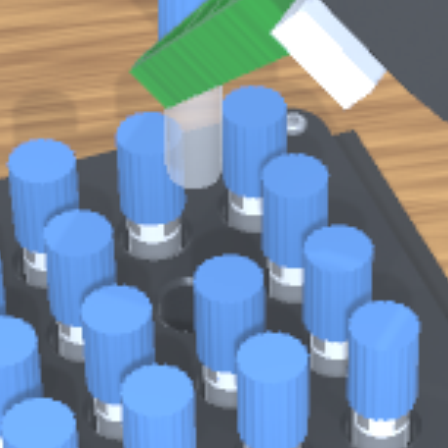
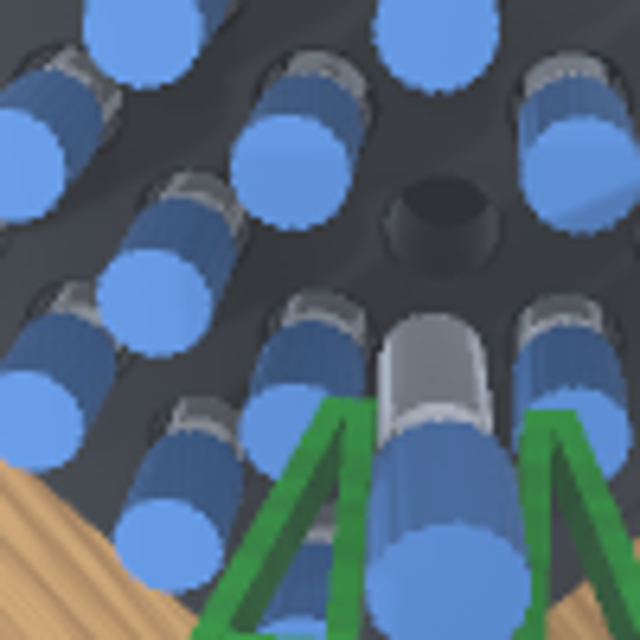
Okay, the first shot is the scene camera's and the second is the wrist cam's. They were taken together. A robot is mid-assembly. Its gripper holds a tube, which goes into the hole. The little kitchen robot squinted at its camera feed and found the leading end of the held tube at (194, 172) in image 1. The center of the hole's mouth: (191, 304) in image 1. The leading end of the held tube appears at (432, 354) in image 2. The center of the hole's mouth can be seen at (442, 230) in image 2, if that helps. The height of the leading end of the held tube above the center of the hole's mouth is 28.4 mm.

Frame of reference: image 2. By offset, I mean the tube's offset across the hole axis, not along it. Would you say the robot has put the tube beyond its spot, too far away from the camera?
Yes
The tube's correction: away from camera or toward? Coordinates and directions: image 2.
Toward the camera.
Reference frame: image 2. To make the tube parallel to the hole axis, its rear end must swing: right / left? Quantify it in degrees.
left, 4 deg
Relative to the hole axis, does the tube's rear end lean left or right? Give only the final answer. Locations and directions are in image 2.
right
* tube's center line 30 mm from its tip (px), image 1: (194, 9)
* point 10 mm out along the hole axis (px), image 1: (190, 258)
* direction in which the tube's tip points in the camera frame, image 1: [-0.06, 0.74, 0.67]
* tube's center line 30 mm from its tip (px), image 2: (445, 530)
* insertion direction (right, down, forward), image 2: [0.06, -0.20, 0.98]
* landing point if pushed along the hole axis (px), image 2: (441, 242)
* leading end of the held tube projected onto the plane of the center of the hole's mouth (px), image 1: (199, 306)
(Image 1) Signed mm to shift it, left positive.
1.1 mm
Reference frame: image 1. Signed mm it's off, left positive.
-1.1 mm
